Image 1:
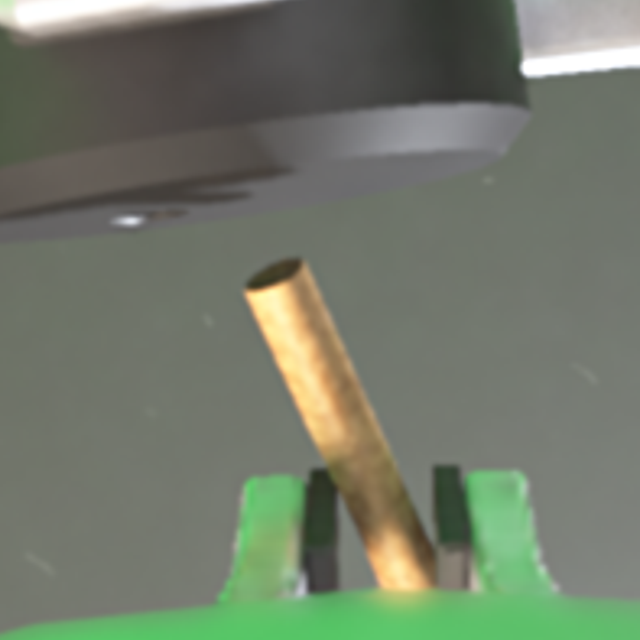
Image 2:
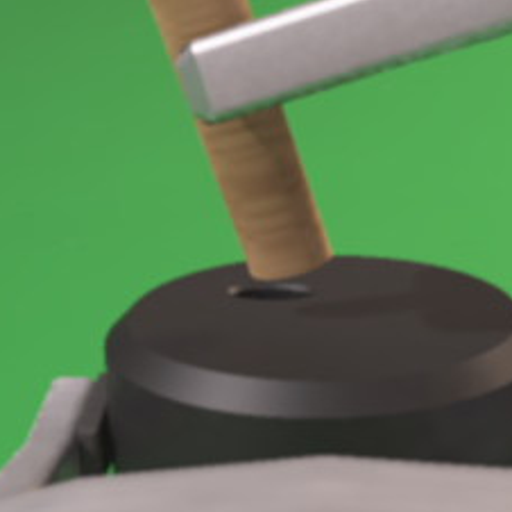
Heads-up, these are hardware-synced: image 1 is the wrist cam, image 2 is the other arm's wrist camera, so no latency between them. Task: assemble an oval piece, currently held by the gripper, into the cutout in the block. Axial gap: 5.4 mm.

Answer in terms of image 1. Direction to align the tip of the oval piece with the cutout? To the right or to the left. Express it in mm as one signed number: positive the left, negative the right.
8
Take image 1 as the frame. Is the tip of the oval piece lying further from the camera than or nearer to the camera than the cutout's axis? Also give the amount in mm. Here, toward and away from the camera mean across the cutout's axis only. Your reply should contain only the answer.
4 mm nearer
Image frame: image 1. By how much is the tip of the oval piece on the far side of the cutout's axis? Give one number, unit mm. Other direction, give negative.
-4
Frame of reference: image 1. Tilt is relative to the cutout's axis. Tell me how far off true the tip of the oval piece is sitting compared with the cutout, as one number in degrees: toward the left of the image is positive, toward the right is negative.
16°
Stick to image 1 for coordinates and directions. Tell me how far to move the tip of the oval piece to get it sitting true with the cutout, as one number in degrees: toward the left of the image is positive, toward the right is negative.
-16°
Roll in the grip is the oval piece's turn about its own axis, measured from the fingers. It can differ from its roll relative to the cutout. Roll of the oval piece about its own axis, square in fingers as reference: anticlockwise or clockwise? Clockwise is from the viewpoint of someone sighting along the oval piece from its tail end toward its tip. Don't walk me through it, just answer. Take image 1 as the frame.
clockwise
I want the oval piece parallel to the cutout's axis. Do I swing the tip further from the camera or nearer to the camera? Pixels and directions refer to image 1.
further
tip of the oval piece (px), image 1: (274, 275)
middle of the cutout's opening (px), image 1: (149, 217)
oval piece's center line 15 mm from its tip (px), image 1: (361, 464)
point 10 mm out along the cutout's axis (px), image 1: (172, 358)
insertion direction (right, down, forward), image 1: [-0.15, -0.99, -0.08]
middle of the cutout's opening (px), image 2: (271, 291)
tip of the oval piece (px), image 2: (291, 263)
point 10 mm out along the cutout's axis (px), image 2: (269, 193)
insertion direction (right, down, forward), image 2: [0.01, 0.92, 0.38]
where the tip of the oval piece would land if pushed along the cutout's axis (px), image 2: (292, 318)
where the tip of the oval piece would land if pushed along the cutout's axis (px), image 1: (262, 196)
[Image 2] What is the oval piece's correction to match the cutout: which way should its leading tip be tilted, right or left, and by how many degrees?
Left, 16 degrees
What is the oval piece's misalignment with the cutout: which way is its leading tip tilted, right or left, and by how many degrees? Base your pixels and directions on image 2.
Right, 16 degrees
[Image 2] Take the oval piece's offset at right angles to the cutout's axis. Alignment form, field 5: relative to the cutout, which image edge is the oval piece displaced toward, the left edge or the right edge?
Right edge
